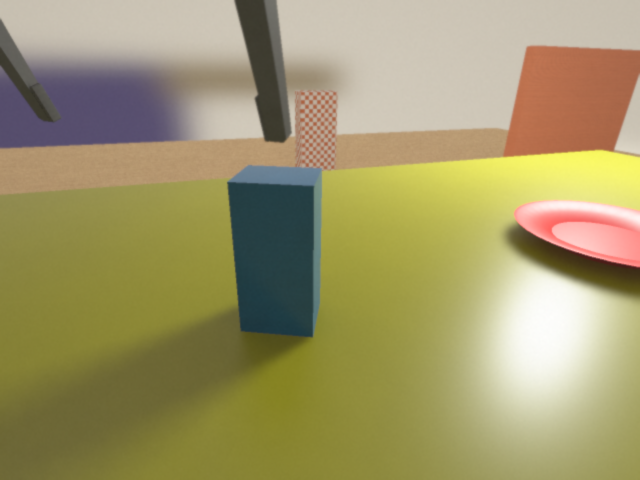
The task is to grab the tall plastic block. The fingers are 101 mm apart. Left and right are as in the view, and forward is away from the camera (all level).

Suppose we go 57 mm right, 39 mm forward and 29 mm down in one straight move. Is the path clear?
Yes.
